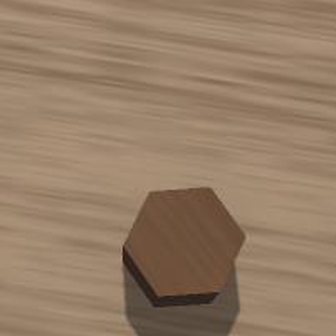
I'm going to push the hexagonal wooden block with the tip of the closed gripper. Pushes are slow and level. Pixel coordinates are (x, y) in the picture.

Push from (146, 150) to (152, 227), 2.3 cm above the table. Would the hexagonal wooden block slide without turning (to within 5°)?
No.
